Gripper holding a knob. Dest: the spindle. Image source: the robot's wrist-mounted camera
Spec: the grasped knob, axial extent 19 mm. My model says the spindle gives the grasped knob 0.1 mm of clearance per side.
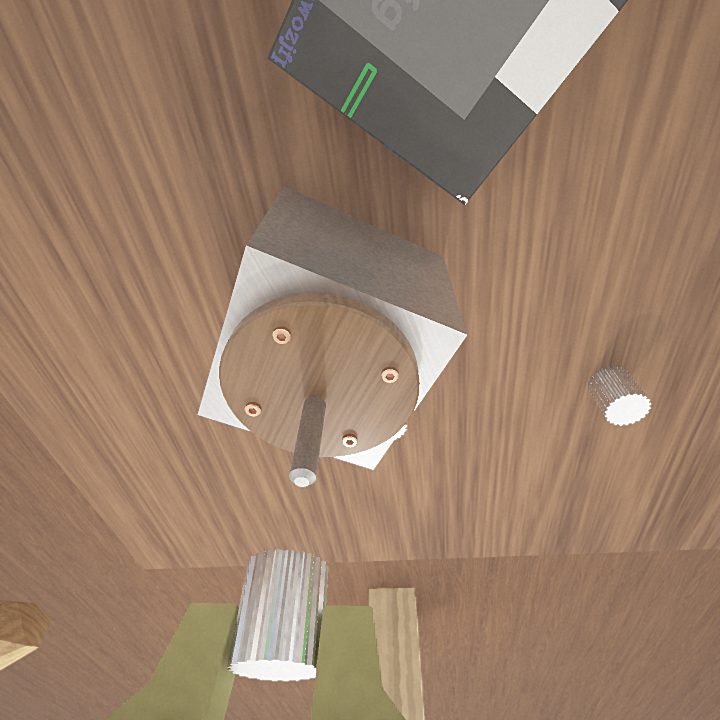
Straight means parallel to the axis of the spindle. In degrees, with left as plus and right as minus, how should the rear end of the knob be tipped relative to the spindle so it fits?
+2°
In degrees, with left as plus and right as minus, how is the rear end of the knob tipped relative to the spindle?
-2°
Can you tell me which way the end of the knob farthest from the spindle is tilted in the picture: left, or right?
Right
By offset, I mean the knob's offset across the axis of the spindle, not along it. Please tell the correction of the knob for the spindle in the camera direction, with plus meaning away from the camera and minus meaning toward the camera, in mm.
-7 mm
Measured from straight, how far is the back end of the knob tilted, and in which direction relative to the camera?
7°, away from the camera
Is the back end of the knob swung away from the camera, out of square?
Yes
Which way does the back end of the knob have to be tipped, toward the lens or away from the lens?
Toward the lens
